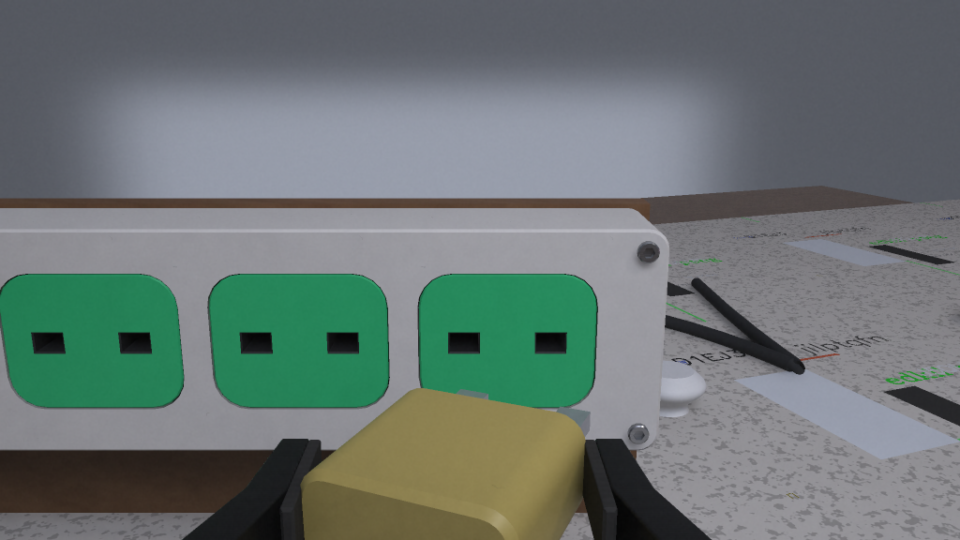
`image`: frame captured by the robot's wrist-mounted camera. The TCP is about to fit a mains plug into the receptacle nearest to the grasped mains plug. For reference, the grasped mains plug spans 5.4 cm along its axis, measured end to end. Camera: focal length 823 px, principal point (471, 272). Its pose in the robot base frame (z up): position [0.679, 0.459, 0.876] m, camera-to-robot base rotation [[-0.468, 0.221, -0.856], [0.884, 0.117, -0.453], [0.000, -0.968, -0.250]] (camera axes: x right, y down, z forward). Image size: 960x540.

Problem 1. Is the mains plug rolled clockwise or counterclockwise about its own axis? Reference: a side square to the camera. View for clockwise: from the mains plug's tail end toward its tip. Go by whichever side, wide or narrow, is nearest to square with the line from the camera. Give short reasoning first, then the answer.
Across its tip, its midline runs from (461, 396) to (590, 419)
Square to the camera, that would run from (473, 362) to (576, 454)
So it's rolled about 36° counterclockwise
So: counterclockwise
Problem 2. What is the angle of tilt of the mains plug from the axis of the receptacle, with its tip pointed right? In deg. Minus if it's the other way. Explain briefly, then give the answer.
Tip at (524, 407)
30 mm back along its center line: (464, 476)
If it were straight, that would be at (535, 479)
The difference has a component of 69.6 px left
At about 5.78 px/mm, that's 69.6 / 5.78 = 12.0 mm
Its tail end leans asin(12.0 / 30) = 24° that way, so its tip points right
So: 24
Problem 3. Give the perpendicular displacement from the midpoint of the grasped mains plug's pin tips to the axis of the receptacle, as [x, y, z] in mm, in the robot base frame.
[0.9, -1.6, 0.1]
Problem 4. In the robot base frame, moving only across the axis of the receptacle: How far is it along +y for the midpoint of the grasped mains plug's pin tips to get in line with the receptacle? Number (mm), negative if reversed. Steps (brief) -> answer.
Move right ≈ -1.8 mm, along [-0.46, 0.87, 0.14]
Move to the far side ≈ -0.4 mm, along [-0.07, 0.12, -0.99]
y: -1.8 × 0.87 + -0.4 × 0.12 = -1.6 mm
So: -1.6
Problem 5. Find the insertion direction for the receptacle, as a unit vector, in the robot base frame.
[-0.88, -0.47, 0.00]
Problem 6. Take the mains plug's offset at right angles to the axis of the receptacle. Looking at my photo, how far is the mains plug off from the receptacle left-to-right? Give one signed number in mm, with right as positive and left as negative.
+1.8 mm
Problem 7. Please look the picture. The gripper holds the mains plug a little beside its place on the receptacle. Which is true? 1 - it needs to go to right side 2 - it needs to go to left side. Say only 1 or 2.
2
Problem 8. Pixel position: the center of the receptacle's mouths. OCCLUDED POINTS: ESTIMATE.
(507, 342)
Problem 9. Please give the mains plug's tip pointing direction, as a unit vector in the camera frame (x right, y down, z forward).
[0.40, -0.25, 0.88]
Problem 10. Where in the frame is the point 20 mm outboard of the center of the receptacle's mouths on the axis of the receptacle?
(511, 371)
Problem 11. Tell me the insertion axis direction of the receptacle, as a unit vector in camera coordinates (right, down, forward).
[0.00, -0.25, 0.97]
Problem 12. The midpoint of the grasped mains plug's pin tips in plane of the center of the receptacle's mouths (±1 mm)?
no
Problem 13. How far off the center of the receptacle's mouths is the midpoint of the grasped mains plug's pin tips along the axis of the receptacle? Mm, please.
40.0 mm
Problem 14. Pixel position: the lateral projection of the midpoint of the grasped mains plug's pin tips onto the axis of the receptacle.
(515, 407)
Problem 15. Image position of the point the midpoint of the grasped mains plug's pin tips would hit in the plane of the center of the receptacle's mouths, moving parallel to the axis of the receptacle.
(514, 343)
